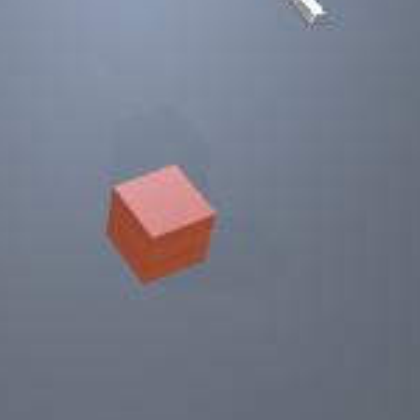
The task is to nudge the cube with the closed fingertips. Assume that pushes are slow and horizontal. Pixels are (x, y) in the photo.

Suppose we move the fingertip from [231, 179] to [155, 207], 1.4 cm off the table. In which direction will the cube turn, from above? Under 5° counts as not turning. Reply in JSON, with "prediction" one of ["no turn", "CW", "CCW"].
{"prediction": "CCW"}
